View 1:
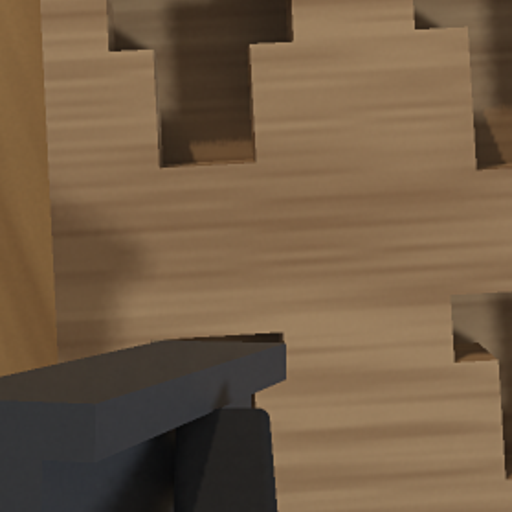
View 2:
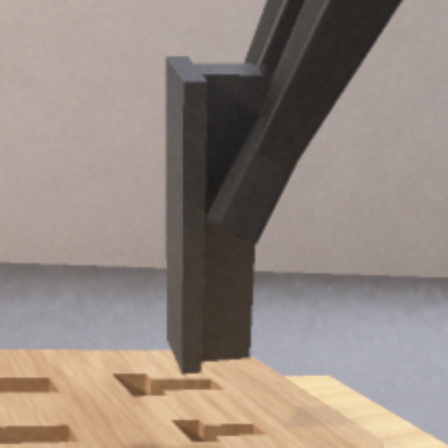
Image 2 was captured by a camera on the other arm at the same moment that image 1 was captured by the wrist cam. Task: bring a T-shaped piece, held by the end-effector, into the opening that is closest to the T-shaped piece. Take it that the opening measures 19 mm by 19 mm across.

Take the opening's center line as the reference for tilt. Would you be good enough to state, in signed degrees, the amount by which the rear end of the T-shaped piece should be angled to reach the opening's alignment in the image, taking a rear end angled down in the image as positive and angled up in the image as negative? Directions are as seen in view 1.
+5°
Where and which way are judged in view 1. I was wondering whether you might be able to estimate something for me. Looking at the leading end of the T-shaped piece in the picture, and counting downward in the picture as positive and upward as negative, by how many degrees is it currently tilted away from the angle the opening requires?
+5°
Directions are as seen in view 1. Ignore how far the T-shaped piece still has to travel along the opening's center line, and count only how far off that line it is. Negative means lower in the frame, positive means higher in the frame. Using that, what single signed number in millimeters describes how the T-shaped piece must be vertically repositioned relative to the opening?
-3.5 mm
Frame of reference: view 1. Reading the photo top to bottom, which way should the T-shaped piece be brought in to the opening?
Toward the bottom
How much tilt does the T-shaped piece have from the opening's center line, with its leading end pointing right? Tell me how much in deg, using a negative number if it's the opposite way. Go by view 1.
17
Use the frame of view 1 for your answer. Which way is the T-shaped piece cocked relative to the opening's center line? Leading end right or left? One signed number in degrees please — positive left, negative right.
-17
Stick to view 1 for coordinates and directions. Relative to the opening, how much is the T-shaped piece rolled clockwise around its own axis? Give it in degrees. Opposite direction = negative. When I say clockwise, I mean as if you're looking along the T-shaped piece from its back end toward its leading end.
2
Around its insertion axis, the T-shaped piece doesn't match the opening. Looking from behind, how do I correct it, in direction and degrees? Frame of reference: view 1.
Counter-clockwise by 2°
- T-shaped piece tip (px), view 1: x=223, y=408
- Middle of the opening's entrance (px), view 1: x=220, y=403
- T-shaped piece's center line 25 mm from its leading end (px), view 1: x=157, y=437
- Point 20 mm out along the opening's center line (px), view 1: x=221, y=439
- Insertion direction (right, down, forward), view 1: [-0.03, 0.03, 1.00]
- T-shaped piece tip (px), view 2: x=210, y=353
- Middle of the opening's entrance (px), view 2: x=221, y=430
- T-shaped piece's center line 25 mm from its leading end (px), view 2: x=212, y=250
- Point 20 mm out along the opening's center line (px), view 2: x=225, y=345
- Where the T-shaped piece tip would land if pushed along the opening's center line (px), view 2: x=206, y=429
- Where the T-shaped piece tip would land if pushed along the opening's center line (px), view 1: x=221, y=378
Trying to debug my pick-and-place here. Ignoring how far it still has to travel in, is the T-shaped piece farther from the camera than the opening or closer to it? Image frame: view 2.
Closer
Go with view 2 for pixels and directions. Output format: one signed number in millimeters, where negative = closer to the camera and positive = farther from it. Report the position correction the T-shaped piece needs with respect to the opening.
0.7
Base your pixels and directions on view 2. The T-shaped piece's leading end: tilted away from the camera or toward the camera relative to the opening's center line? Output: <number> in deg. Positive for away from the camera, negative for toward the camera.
18
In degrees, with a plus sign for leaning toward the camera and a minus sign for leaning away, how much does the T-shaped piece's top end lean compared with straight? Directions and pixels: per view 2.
+18°
